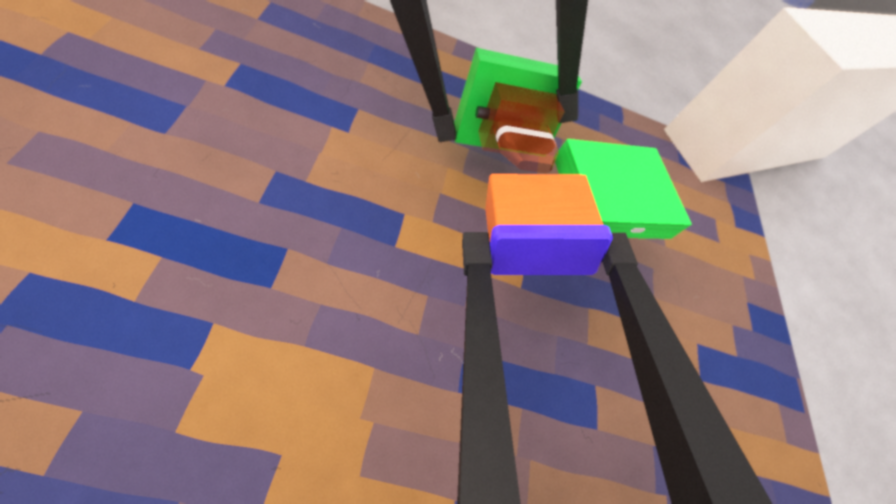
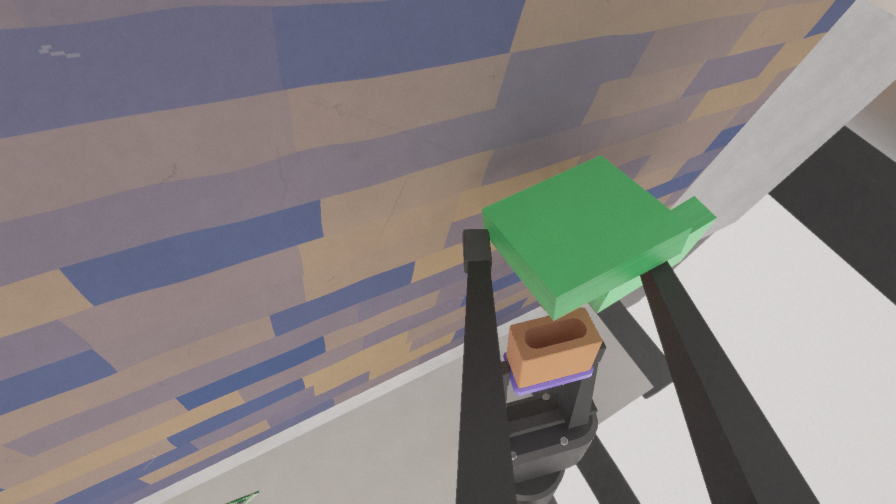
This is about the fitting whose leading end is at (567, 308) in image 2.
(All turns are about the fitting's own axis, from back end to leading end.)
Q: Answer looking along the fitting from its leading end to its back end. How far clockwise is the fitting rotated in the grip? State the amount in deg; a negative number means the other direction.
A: 25.8
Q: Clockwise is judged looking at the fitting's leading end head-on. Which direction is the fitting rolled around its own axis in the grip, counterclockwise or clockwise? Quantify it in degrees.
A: 25.8° clockwise
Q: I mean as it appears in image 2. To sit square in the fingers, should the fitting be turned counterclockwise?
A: No
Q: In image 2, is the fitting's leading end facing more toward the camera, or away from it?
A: Away
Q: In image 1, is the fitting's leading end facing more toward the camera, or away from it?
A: Toward
